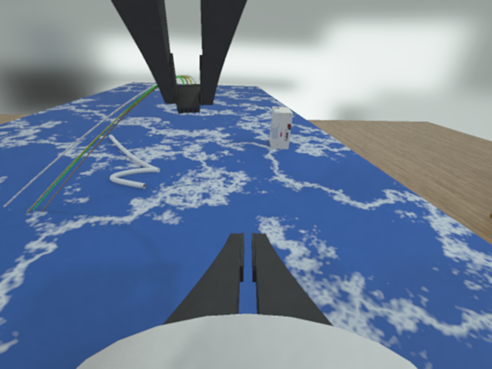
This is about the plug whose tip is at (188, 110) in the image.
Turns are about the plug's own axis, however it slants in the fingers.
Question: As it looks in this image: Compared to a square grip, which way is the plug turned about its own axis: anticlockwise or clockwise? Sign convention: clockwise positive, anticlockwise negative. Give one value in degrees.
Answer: -7

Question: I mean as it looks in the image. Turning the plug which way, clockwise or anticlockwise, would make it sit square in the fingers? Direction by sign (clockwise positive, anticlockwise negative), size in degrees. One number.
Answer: 7
